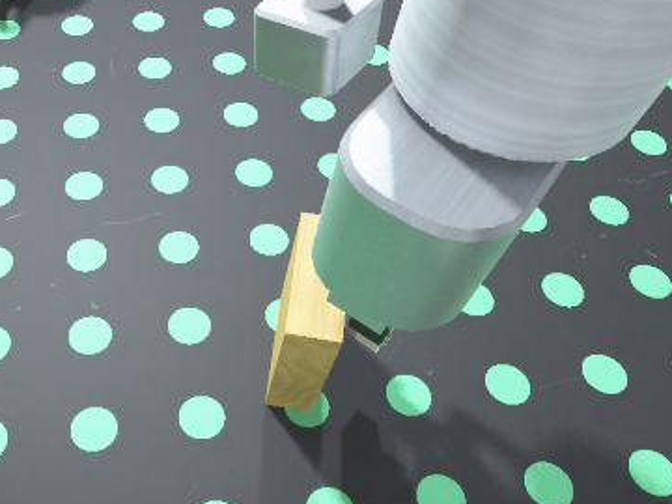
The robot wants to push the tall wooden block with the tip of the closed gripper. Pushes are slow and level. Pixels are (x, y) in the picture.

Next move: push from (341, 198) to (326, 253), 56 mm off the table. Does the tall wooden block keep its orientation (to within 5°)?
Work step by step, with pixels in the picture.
In the picture, it goes mostly down.
The center of mass is at (306, 317). Projected to the push's height, it's at (313, 295).
The push's line passes through the center of mass.
Pushing down, through the center of mass, slides it with almost no turn.
Answer: Yes.
